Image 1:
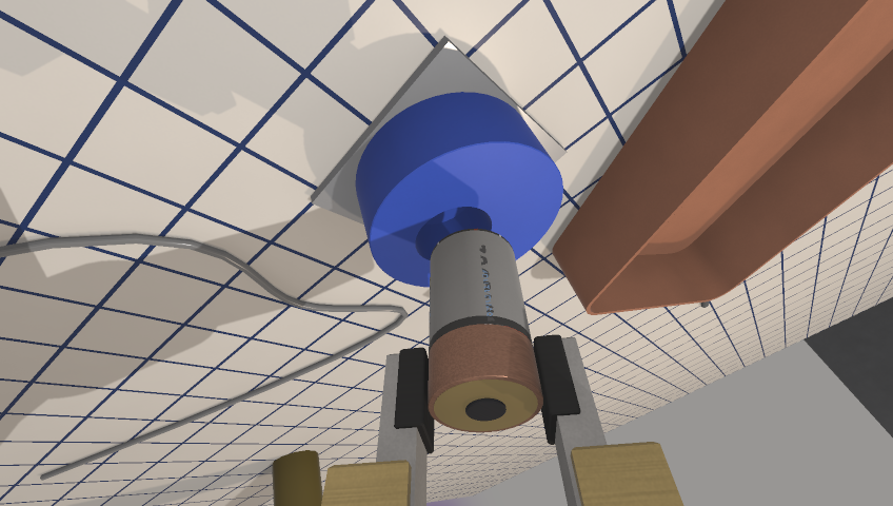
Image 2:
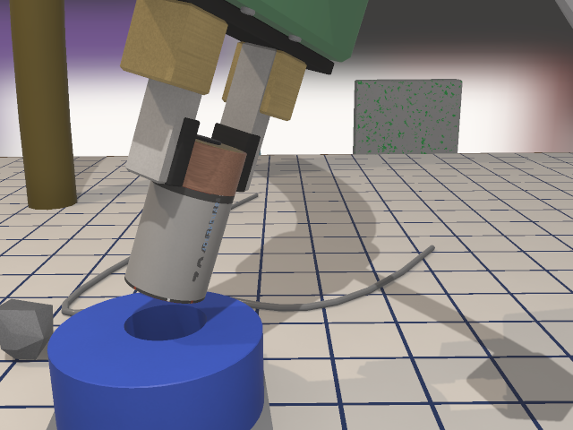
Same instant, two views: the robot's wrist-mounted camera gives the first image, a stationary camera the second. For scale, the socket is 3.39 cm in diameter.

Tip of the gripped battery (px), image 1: (472, 260)
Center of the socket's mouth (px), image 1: (454, 236)
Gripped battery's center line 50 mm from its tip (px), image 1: (482, 373)
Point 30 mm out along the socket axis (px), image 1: (478, 293)
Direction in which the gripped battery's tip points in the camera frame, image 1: [-0.02, -0.68, 0.74]
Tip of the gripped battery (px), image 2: (165, 287)
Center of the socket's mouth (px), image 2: (165, 321)
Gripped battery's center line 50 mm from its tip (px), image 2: (198, 168)
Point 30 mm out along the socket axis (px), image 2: (161, 253)
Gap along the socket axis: 16.6 mm
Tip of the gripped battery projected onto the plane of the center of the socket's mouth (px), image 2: (167, 325)
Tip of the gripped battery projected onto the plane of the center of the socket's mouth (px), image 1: (459, 229)

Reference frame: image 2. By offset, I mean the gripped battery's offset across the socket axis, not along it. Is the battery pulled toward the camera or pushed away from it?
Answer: pulled

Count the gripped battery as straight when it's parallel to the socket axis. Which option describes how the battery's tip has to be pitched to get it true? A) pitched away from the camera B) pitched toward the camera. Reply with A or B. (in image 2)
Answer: A

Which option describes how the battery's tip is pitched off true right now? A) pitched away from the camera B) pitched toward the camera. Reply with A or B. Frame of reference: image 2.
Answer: B

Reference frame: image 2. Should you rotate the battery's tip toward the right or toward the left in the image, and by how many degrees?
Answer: Toward the right, 18°

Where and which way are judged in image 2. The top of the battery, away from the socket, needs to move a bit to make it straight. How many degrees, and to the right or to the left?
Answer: 18° to the left

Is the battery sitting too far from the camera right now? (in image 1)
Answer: No

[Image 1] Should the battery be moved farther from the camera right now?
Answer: Yes
